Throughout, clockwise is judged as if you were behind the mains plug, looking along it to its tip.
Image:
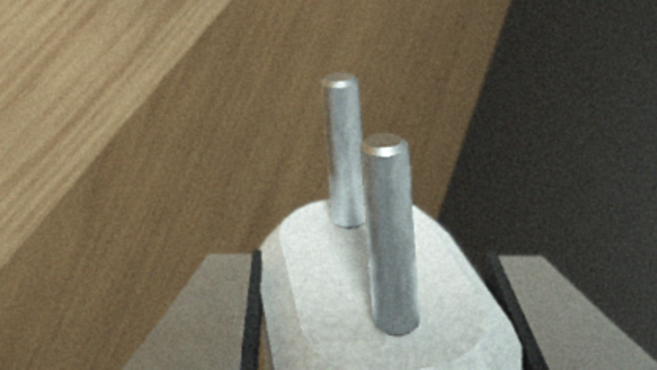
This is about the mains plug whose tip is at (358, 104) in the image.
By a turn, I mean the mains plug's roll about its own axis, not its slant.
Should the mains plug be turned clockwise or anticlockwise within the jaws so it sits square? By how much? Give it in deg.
anticlockwise, 9°
